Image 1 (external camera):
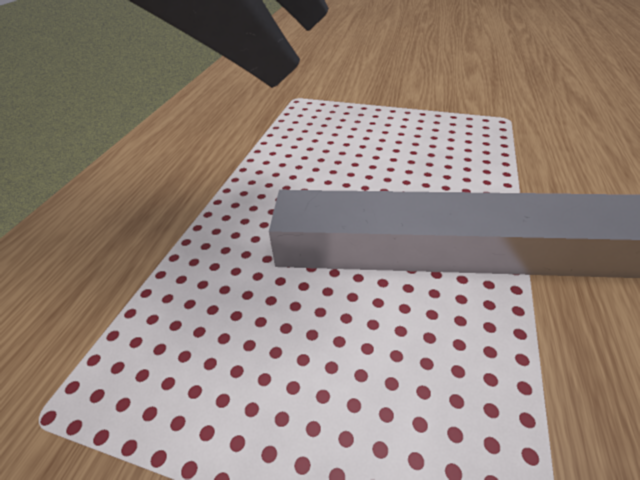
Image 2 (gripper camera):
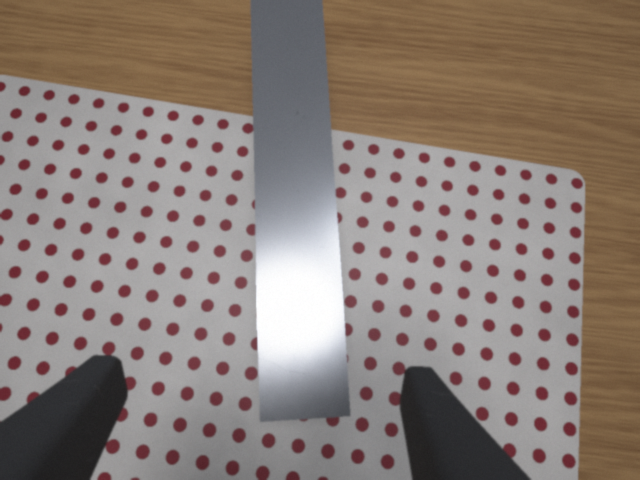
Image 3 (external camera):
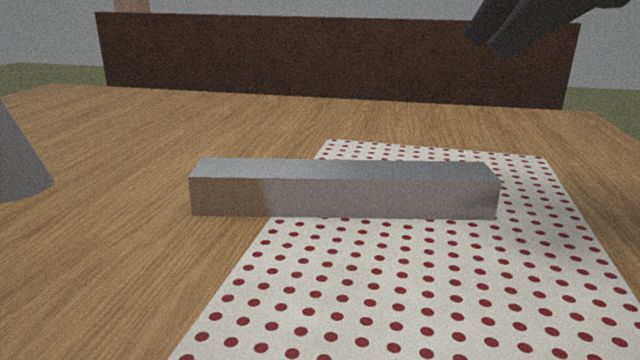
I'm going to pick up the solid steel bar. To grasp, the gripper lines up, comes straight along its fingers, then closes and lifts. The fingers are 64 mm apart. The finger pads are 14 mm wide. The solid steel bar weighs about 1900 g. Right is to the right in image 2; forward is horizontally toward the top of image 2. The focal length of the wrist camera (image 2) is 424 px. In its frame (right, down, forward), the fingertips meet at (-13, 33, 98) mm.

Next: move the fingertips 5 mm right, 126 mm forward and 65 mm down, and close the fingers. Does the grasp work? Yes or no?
No

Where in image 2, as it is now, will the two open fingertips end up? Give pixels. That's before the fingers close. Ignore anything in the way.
(228, 70) and (370, 77)

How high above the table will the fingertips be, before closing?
51 mm
